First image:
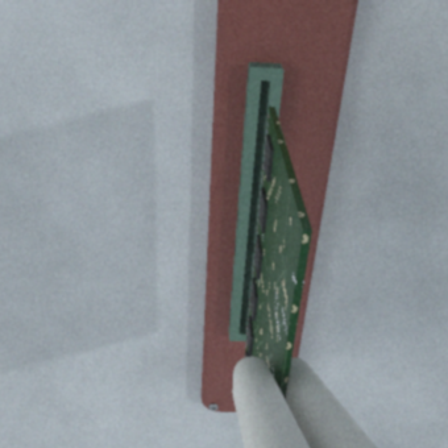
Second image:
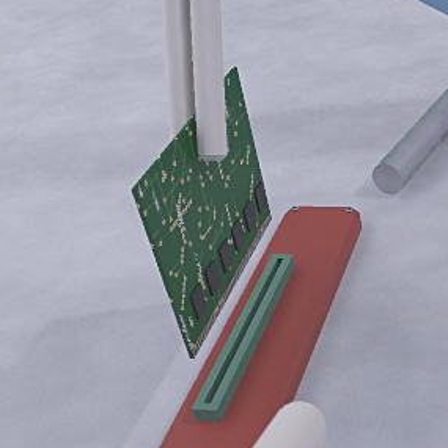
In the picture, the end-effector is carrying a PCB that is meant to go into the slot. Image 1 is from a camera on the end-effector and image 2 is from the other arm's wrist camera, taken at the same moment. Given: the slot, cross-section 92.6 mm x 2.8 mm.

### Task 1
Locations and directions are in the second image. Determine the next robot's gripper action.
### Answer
It's lined up and straight, so guide it straight in.
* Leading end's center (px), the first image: (256, 258)
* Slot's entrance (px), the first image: (252, 225)
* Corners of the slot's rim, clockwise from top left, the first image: (260, 84), (270, 85), (246, 331), (239, 331)
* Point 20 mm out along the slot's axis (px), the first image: (256, 255)
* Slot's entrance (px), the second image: (247, 323)
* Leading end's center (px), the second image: (235, 282)
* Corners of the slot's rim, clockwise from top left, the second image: (276, 259), (282, 260), (211, 400), (204, 400)
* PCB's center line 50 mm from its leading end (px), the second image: (203, 167)
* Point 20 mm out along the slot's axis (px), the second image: (236, 283)
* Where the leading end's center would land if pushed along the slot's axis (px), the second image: (247, 323)
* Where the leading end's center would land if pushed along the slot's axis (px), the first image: (252, 226)
